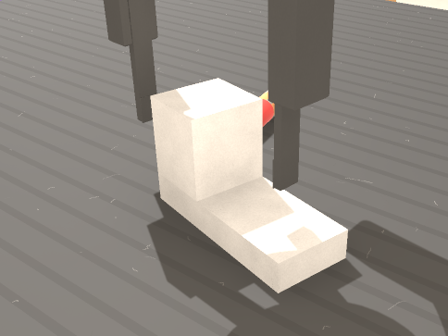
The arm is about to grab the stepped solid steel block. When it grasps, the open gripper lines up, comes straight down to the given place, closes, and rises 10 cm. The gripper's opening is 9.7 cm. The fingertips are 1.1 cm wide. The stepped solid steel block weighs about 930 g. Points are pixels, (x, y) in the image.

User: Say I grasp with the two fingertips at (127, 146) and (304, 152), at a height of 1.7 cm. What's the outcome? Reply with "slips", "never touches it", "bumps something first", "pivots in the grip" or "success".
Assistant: slips
